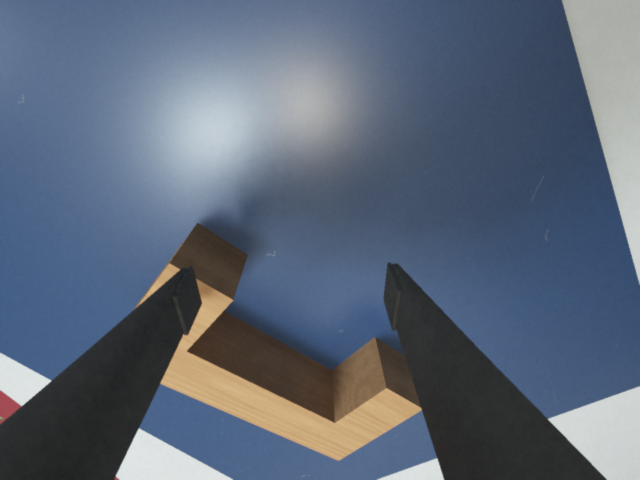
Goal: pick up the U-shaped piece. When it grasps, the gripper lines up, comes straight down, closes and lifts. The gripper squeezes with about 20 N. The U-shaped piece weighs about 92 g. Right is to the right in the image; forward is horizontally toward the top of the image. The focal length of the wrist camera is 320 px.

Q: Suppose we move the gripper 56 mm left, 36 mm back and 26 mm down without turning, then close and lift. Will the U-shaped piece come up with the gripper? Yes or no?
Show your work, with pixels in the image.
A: Open fingertips: (108, 312) and (246, 309)
Their height above the table: 7 mm
Way in: clear.
The fingers overlap it by 23 mm from their tips.
Width at the pads: 43 mm
Once gripped, the pads press on it about 20° from head-on.
Weight: about 92 g
Center of mass: (268, 364), 50 mm horizontally from the middle of where it's gripped
The pads can hold that.
Answer: Yes
